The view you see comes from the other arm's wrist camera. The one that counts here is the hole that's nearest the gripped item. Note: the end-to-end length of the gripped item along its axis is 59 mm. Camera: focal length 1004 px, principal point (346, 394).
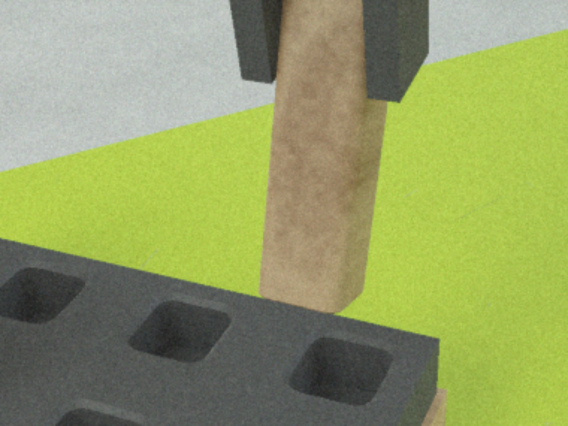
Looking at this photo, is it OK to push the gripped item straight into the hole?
No. Swing the gripped item's upper end 8 degrees left and 17 degrees closer to the camera, pivoting on its tip. Shift the gripped item 6 mm right and 1 mm closer to the camera. Then guide it straight in.

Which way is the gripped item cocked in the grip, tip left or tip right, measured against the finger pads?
left

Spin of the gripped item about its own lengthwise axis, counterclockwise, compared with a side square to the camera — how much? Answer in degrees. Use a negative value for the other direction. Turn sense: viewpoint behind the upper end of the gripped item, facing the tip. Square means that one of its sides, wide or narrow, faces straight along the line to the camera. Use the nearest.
-19
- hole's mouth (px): (341, 365)
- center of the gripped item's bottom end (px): (311, 293)
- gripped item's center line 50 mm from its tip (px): (338, 43)
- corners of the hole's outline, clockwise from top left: (317, 329), (398, 348), (367, 404), (282, 383)
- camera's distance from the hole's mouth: 22.2 cm
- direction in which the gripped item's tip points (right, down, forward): [-0.12, 0.89, 0.43]
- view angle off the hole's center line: 49 degrees
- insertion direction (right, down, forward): [0.02, 0.73, 0.68]

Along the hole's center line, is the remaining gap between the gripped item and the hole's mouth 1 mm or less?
no
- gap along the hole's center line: 19 mm
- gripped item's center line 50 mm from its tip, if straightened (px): (299, 64)
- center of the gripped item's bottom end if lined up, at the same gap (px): (339, 295)
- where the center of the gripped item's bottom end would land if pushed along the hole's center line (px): (315, 363)
